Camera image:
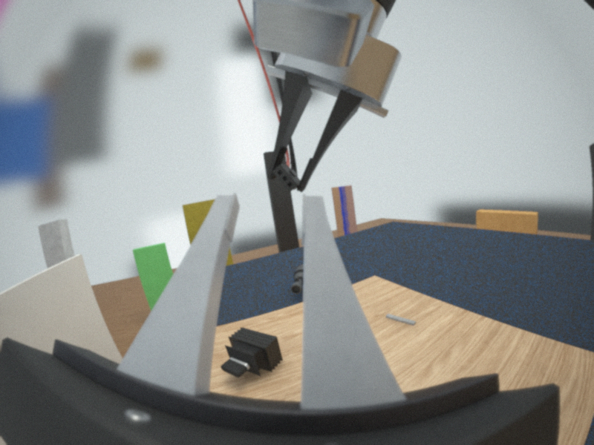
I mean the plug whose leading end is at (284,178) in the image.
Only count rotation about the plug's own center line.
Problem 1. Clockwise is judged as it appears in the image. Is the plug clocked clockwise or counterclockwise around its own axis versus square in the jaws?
clockwise
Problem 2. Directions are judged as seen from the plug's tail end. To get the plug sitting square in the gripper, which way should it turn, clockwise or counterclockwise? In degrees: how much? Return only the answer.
27 degrees clockwise
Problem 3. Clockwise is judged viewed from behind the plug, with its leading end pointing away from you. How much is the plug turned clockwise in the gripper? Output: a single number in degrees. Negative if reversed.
-27
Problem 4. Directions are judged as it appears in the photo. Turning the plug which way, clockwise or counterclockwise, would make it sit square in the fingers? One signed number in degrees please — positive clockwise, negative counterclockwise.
-27
